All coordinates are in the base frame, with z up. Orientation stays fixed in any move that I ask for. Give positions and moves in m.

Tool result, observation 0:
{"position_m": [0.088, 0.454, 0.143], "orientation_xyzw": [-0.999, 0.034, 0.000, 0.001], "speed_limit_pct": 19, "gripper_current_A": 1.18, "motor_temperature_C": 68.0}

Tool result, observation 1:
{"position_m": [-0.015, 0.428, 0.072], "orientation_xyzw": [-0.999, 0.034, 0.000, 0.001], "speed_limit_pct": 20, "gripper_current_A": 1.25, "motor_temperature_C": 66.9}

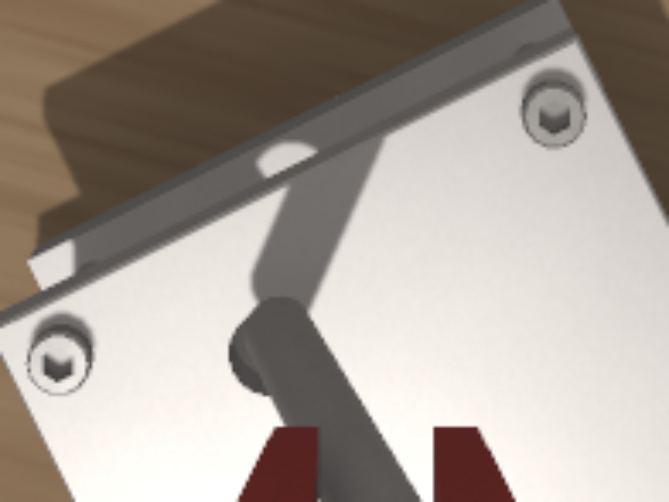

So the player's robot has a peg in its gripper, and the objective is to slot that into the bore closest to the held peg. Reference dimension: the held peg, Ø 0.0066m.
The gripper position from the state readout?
[-0.015, 0.428, 0.072]

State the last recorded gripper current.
1.25 A

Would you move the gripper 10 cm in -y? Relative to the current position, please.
[0.000, -0.100, 0.000]
